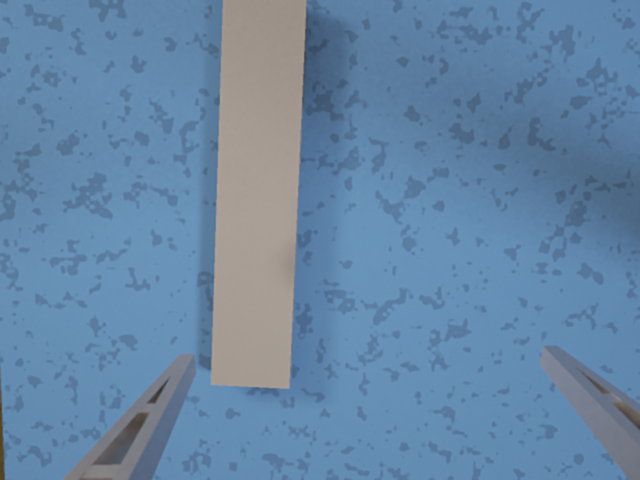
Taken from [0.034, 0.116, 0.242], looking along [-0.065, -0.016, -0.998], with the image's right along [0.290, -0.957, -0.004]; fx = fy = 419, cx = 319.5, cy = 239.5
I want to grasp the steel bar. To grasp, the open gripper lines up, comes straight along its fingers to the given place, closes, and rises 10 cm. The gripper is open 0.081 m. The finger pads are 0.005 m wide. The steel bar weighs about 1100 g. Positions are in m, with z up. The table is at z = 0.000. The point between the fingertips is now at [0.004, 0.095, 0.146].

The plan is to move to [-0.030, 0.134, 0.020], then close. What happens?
The fingers miss it, and close on air.

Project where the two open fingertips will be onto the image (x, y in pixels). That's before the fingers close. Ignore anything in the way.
[179, 317] and [329, 314]

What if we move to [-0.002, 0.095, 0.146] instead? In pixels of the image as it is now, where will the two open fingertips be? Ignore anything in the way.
[187, 389] and [532, 382]

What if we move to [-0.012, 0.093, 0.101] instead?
[229, 361] and [464, 356]

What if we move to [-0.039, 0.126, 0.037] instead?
[177, 347] and [340, 343]

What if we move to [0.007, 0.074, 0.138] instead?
[288, 366] and [609, 359]

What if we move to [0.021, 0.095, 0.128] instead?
[231, 283] and [526, 277]

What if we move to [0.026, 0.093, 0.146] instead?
[230, 279] and [580, 271]

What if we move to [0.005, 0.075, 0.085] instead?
[294, 318] and [508, 313]
